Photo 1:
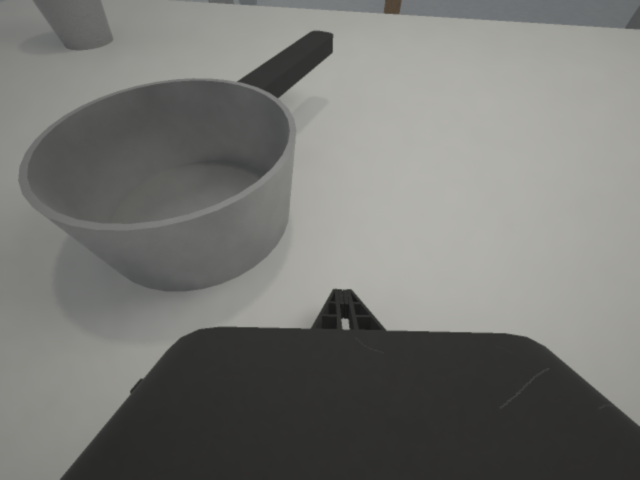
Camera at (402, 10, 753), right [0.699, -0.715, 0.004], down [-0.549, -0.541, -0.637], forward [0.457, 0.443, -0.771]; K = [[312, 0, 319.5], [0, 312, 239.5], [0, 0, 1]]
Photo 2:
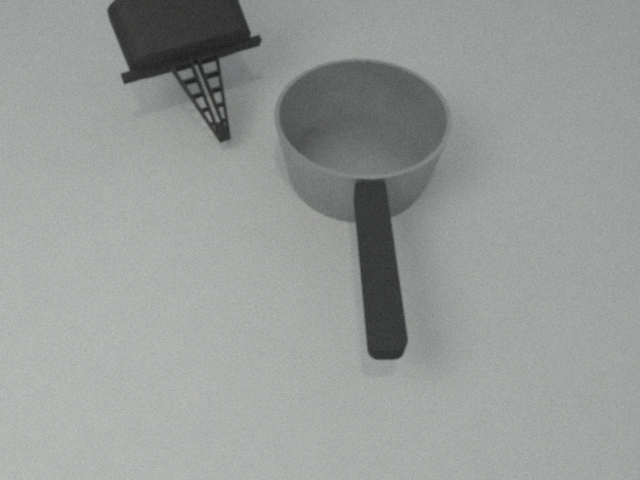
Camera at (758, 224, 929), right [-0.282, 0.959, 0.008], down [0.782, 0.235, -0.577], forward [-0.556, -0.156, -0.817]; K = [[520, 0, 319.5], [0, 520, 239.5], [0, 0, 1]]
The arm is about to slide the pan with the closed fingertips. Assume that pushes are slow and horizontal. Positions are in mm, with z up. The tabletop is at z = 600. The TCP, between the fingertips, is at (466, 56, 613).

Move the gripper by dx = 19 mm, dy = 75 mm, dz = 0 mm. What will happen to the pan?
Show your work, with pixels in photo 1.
The push goes from (342, 296) to (273, 204).
In photo 1, it goes mostly up.
The center of mass is at (199, 180). Projected to the push's height, it's at (204, 192).
The push's line passes right of the center of mass.
Pushing up, right of the center of mass, turns it counterclockwise.
Answer: It slides, and turns counterclockwise by about 5° (seen from above).
